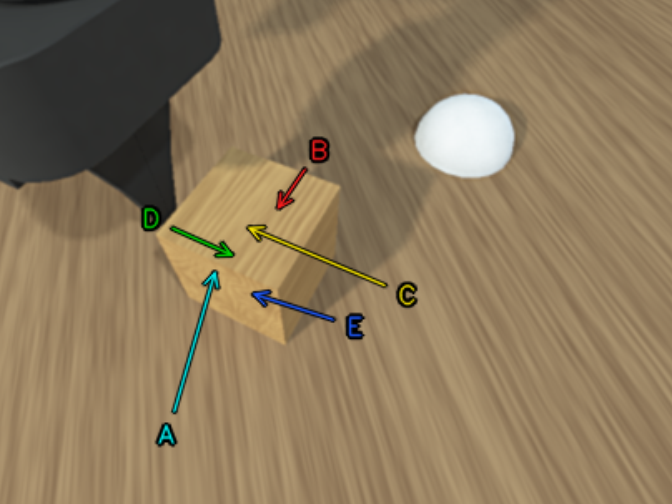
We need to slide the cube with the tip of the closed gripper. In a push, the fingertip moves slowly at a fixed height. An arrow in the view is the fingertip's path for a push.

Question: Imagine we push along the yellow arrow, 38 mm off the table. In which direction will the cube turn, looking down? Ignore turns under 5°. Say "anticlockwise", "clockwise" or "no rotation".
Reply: no rotation

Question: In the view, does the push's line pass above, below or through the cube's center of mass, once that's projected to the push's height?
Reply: Through it

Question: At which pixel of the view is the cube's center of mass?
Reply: (258, 246)

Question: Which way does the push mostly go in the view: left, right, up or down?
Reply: left

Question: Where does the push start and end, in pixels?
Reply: From (385, 285) to (249, 228)
